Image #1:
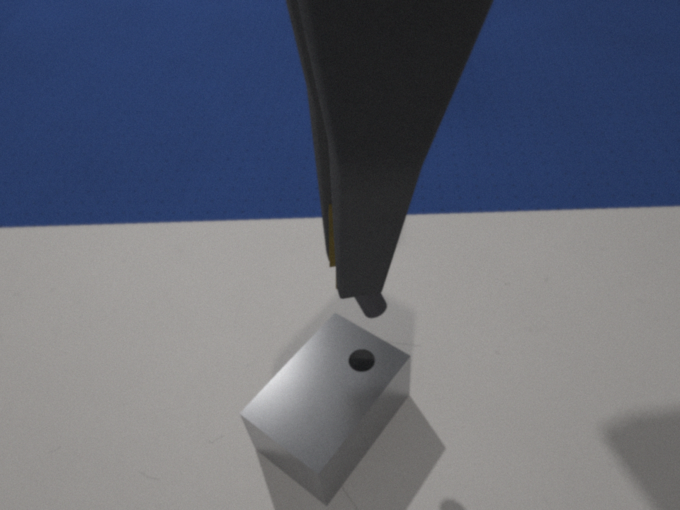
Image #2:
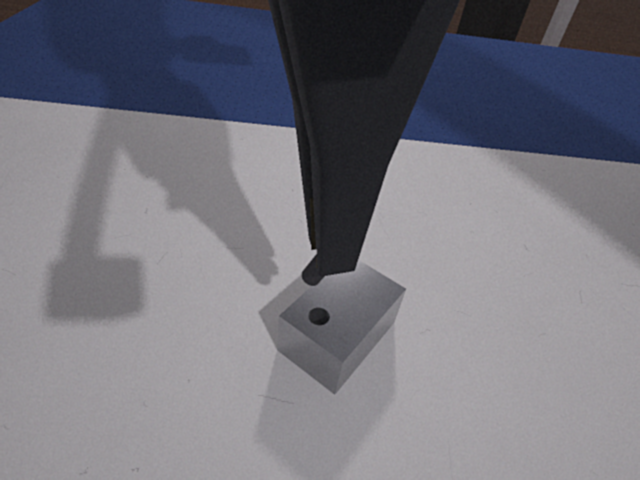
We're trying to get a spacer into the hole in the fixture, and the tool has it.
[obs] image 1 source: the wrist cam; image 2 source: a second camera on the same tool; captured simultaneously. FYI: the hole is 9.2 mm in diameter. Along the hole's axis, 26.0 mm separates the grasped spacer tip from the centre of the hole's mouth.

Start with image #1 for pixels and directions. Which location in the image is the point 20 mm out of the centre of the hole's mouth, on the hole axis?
(358, 325)
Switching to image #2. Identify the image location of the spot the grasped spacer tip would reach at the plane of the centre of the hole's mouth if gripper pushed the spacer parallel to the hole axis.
(305, 318)
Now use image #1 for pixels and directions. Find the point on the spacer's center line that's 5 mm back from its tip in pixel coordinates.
(369, 297)
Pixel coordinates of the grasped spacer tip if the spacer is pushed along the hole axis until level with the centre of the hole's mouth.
(377, 356)
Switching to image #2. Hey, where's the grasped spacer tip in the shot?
(310, 276)
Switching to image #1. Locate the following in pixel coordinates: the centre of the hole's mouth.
(361, 360)
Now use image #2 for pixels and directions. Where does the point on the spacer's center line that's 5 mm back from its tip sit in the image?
(316, 270)
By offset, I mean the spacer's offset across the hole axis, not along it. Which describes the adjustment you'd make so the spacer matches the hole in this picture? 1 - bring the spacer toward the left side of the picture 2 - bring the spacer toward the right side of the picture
2
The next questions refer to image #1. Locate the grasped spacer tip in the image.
(375, 308)
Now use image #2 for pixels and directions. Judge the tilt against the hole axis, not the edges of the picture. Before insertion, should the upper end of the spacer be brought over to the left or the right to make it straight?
left
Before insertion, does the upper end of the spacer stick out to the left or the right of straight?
right
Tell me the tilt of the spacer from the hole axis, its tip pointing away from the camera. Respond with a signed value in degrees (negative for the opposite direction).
+6
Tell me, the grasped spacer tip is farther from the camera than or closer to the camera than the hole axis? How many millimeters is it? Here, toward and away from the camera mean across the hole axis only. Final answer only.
1.9 mm closer
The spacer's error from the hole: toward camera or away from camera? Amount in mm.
Toward camera, 1.9 mm.
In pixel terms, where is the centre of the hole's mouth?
(318, 316)
